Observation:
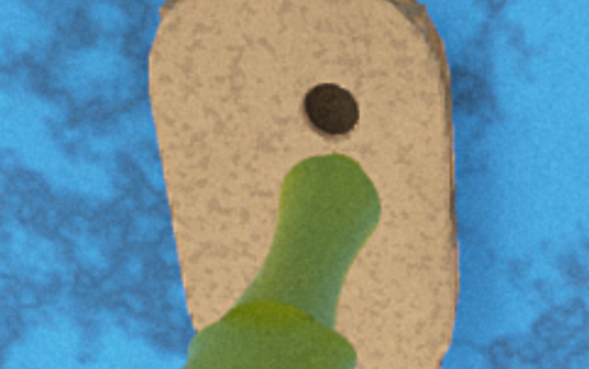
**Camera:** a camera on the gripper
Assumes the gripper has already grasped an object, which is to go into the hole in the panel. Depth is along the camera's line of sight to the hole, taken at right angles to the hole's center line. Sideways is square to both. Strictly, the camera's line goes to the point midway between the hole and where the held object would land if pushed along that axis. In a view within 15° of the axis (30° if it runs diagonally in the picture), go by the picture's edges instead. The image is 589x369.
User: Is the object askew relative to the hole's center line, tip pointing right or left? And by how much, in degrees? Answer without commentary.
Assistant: 0°
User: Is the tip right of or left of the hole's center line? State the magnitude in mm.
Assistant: Right, 3.2 mm
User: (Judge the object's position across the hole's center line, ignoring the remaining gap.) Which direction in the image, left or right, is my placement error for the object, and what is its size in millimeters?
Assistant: Right, 3.2 mm
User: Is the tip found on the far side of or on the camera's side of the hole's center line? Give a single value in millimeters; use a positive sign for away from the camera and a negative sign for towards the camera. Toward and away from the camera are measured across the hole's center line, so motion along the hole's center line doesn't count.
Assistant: 0.6
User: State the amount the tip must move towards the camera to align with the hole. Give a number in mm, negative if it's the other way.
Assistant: 0.6
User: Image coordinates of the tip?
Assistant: [339, 180]
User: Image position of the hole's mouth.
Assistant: [330, 112]
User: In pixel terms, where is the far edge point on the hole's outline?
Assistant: [320, 137]
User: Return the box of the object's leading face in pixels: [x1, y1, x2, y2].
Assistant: [310, 152, 368, 207]
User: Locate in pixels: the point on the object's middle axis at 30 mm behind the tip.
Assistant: [282, 331]
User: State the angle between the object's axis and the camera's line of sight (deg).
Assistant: 24°
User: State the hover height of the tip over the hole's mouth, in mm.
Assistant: 12.5 mm
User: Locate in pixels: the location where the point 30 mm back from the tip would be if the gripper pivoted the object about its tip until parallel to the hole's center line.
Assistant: [282, 331]
